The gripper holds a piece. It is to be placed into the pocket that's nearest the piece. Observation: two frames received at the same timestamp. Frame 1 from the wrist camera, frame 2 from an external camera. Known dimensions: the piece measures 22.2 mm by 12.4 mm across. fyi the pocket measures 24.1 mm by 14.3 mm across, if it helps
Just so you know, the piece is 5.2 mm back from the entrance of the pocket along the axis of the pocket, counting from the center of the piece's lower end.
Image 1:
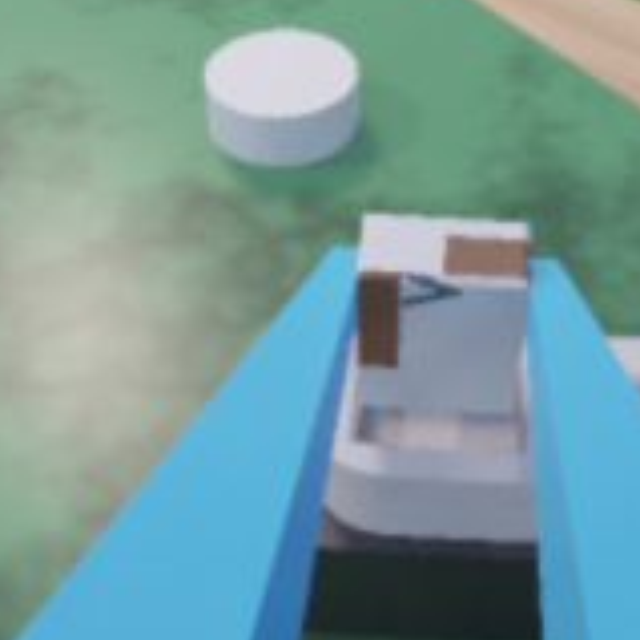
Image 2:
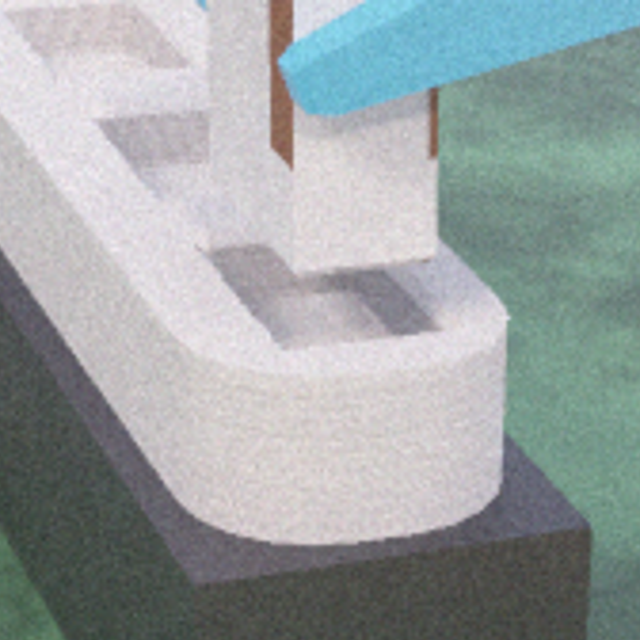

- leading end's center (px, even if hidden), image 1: (437, 381)
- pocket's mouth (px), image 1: (440, 406)
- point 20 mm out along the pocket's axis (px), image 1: (446, 313)
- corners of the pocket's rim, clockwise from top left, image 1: (364, 366), (520, 375), (521, 448), (355, 439)
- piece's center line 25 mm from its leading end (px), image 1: (445, 256)
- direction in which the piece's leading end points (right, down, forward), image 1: [-0.04, 0.83, 0.55]
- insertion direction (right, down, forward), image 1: [-0.03, 0.83, 0.55]
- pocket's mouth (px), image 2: (322, 280)
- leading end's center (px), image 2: (320, 226)
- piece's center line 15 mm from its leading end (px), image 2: (320, 53)
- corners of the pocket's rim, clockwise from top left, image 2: (200, 237), (352, 222), (449, 325), (289, 343)
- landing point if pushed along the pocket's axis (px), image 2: (320, 284)
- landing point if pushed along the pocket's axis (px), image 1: (435, 404)

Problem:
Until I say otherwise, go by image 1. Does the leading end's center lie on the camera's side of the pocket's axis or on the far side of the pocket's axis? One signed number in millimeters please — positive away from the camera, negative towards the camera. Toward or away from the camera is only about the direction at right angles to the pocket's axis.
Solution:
0

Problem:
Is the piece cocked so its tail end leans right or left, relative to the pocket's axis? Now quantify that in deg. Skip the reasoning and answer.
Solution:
0°

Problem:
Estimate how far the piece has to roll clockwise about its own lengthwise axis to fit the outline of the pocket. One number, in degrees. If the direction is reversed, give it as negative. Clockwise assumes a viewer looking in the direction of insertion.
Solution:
0

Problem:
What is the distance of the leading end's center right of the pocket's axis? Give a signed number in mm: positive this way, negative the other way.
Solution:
-1
